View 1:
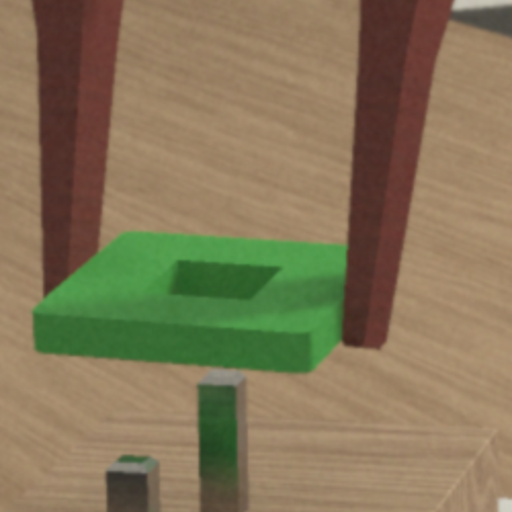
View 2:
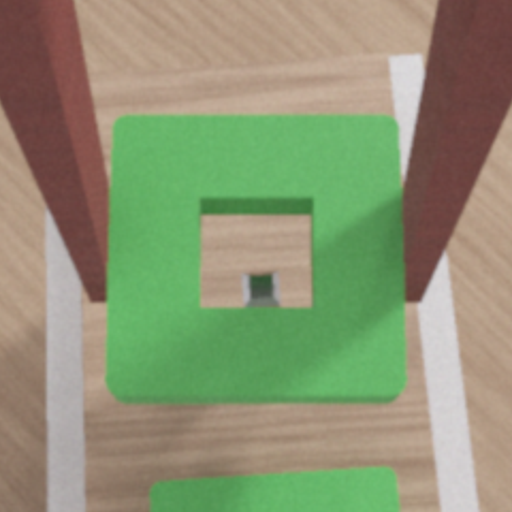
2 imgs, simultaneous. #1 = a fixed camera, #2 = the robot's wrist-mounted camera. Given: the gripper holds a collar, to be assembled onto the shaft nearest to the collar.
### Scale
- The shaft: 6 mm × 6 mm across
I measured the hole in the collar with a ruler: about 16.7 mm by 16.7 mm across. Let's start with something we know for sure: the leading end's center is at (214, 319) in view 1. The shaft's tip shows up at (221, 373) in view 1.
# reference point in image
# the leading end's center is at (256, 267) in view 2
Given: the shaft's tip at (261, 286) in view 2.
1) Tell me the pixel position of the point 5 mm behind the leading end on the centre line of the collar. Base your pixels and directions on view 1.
(213, 287)

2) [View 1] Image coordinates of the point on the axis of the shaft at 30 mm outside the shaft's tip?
(217, 176)

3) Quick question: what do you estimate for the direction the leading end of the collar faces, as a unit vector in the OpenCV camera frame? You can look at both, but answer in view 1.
[0.06, 0.96, 0.26]

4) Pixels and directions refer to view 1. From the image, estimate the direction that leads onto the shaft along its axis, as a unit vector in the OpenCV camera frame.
[0.04, 0.98, 0.18]

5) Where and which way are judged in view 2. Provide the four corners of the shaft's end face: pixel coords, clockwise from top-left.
(248, 275), (272, 274), (274, 297), (249, 298)

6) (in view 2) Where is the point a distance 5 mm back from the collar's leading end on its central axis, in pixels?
(256, 254)

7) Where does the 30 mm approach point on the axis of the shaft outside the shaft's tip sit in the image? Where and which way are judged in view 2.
(259, 188)

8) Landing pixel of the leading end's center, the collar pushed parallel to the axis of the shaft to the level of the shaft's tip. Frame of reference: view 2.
(256, 289)

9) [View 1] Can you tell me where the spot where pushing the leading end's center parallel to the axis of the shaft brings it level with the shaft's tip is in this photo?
(215, 373)

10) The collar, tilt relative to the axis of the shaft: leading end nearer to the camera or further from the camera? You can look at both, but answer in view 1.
further

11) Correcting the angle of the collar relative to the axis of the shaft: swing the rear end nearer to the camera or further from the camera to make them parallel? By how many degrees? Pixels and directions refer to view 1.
4 degrees further

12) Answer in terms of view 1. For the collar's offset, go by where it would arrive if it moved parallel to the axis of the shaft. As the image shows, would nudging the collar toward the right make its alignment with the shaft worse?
No

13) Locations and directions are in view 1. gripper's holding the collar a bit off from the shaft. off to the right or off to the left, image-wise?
to the left

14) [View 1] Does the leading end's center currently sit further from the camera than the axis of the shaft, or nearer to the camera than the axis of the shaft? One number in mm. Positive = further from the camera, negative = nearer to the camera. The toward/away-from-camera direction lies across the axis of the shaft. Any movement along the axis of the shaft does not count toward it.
-0.3

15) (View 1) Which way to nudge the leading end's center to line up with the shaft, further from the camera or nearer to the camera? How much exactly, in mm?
0.3 mm further

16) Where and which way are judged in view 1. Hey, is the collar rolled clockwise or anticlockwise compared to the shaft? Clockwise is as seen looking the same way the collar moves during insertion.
clockwise

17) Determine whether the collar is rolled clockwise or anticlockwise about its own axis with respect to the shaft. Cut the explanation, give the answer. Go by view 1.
clockwise

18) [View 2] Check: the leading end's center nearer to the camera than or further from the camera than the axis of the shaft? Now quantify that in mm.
0.5 mm nearer

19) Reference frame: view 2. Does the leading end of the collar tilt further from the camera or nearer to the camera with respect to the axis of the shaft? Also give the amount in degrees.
4 degrees further

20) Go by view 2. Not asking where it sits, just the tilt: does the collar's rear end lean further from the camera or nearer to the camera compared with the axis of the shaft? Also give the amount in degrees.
4 degrees nearer
